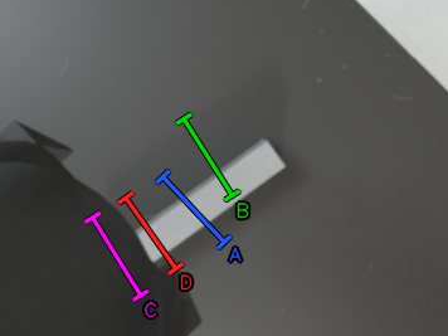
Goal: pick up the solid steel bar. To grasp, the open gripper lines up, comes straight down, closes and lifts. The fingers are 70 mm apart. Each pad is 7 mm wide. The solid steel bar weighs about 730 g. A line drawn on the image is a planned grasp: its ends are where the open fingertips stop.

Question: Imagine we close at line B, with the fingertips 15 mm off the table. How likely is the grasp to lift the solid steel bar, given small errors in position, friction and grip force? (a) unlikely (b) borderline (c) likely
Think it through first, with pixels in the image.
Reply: Open fingertips: [183, 118] and [232, 195]
Way in: a finger hits the solid steel bar at [236, 196].
Answer: a
